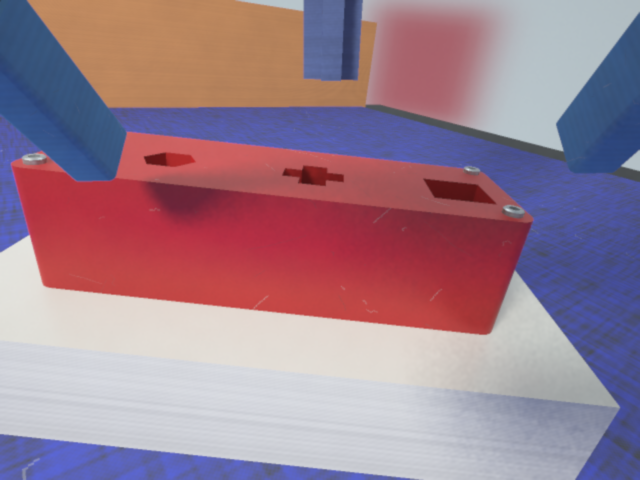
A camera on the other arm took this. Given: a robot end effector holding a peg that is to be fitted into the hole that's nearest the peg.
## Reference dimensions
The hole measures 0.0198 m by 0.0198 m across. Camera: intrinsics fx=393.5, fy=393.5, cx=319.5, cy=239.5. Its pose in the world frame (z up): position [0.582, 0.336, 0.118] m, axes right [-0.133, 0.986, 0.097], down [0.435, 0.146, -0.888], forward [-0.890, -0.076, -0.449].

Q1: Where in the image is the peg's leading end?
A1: (330, 78)
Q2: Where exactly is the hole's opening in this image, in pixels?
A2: (313, 175)
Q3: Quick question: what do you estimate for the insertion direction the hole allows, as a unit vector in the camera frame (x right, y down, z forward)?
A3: [-0.10, 0.89, 0.45]
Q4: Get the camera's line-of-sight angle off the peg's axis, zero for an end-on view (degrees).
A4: 86
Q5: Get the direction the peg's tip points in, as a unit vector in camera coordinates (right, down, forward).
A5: [-0.02, 0.90, 0.44]
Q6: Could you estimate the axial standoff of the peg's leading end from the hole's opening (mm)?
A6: 28.3
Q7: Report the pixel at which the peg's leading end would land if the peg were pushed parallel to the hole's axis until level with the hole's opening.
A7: (321, 163)
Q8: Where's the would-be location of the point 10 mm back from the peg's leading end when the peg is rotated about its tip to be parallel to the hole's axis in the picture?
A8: (333, 44)
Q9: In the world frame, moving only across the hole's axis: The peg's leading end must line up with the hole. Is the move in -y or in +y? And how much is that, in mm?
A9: 0.8 mm -y
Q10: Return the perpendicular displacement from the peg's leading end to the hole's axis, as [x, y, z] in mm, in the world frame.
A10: [14.2, -0.8, 0.0]
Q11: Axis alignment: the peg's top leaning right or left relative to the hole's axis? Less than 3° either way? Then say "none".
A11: Left
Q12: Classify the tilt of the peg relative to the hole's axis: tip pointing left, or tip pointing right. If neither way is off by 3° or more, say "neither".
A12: Right
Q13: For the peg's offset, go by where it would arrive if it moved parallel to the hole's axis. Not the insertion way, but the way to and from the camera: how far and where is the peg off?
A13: 14.0 mm too far from the camera
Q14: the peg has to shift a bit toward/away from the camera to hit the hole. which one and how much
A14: toward, 14.0 mm
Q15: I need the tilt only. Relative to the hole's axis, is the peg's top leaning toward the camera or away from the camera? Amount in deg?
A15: 1° away
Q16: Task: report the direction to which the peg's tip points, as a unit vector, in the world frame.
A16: [0.00, 0.07, -1.00]
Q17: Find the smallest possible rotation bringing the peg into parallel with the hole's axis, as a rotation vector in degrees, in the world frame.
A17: [-4, 0, 0]
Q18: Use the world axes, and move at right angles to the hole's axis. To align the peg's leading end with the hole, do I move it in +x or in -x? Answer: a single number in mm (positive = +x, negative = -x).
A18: 14.2
